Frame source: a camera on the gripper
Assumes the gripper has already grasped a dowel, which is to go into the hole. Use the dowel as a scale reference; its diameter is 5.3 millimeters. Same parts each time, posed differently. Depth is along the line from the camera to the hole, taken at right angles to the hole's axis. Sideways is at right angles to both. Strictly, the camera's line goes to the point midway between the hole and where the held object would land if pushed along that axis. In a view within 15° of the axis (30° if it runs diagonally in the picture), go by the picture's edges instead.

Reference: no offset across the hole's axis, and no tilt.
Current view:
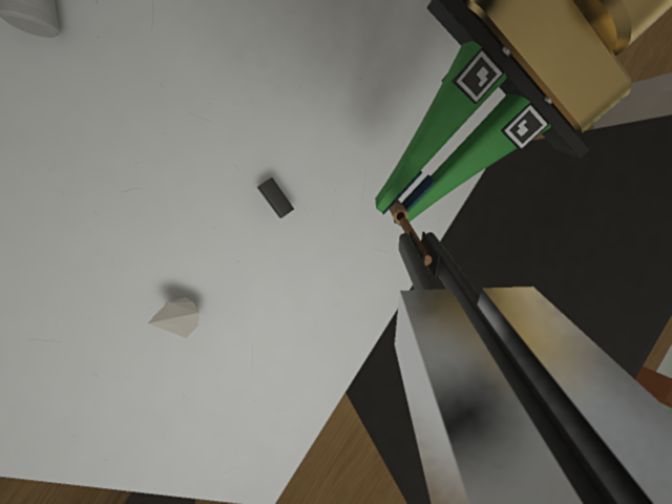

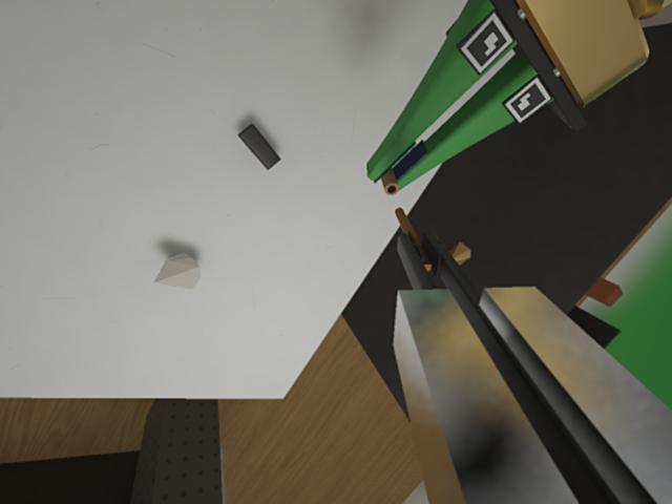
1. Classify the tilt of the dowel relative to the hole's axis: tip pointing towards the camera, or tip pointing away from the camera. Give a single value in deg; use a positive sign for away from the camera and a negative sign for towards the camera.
+1
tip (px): (398, 211)
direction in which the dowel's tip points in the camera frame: [-0.11, -0.68, 0.73]
